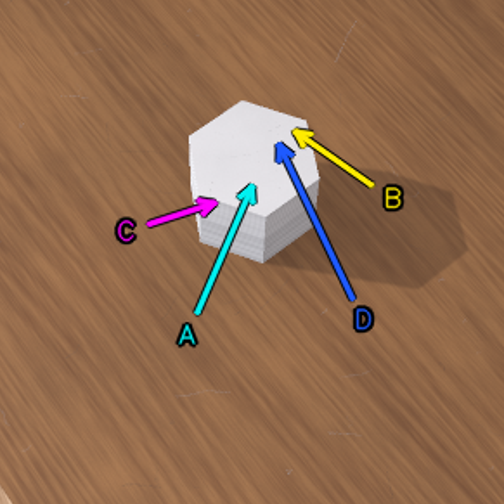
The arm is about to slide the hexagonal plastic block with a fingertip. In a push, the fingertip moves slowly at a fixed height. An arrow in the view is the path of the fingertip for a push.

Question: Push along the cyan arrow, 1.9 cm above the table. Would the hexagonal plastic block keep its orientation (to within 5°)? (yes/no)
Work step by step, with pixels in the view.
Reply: The push goes from (197, 312) to (251, 186).
In the view, it goes mostly up.
The center of mass is at (252, 182).
The push's line passes through the center of mass.
Pushing up, through the center of mass, slides it with almost no turn.
Answer: yes
